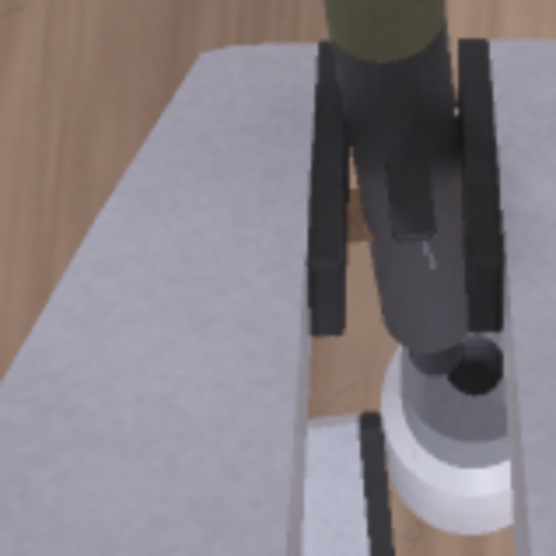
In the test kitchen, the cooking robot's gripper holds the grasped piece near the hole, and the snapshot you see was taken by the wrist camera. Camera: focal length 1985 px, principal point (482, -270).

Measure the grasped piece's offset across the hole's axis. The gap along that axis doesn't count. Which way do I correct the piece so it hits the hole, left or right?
right
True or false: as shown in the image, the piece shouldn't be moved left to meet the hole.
True
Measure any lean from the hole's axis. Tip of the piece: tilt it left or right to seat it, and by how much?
Left by 4°
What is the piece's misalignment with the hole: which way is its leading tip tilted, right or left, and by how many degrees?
Right, 4 degrees
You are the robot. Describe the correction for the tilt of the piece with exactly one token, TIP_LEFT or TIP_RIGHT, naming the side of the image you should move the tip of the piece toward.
TIP_LEFT
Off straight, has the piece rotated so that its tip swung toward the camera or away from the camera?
Toward the camera
